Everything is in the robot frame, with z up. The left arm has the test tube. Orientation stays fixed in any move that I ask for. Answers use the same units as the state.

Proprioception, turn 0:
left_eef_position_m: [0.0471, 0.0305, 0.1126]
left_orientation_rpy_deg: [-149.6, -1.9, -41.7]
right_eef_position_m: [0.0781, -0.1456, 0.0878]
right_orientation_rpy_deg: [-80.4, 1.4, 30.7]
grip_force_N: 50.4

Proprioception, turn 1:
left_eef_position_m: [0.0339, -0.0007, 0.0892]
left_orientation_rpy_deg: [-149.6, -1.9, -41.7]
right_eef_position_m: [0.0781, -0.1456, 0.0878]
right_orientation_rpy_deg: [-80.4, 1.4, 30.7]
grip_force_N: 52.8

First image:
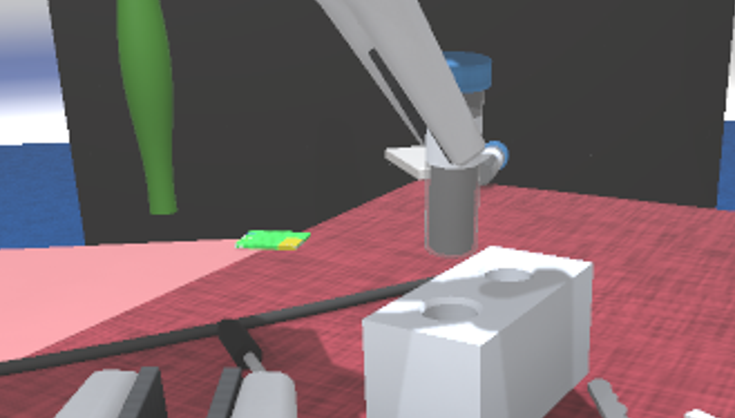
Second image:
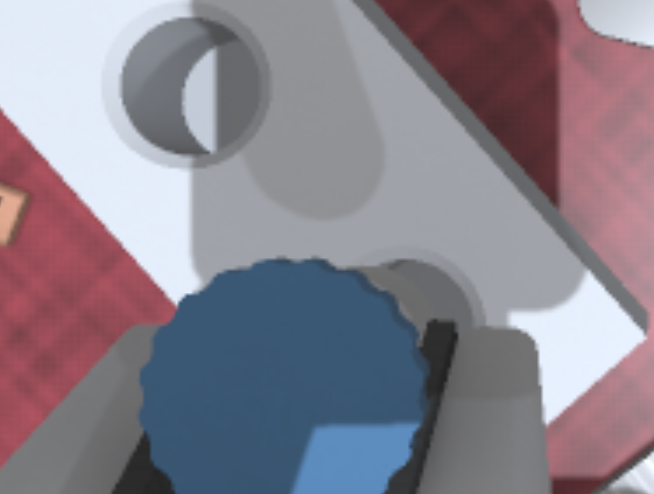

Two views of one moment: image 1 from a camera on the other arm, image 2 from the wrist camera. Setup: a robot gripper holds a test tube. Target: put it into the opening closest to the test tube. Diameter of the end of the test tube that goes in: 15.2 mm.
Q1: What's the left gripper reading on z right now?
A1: 0.0892 m
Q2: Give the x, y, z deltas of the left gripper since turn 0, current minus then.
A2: [-0.0132, -0.0312, -0.0234]
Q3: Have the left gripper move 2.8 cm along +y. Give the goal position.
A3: [0.0339, 0.0273, 0.0892]
